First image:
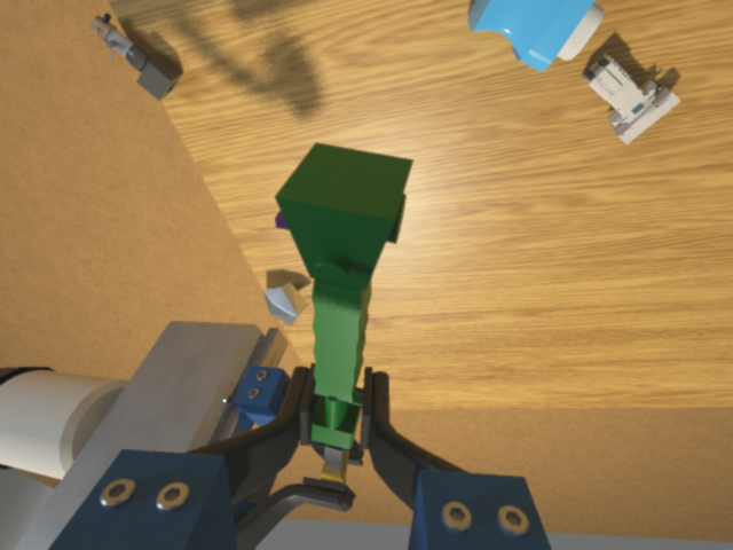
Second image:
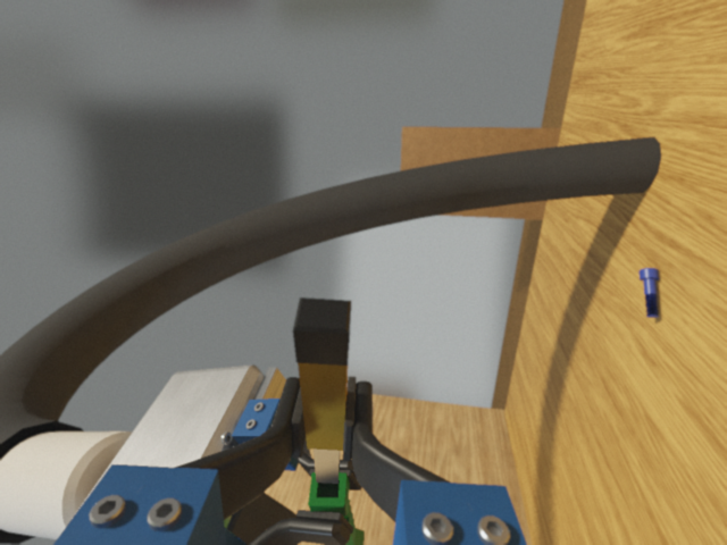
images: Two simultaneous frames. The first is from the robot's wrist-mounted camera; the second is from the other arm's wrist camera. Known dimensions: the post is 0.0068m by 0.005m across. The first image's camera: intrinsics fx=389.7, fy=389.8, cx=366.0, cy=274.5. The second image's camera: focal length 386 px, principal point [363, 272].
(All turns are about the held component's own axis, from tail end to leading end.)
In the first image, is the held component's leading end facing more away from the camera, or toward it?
Away
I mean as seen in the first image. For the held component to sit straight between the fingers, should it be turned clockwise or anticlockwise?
Anticlockwise
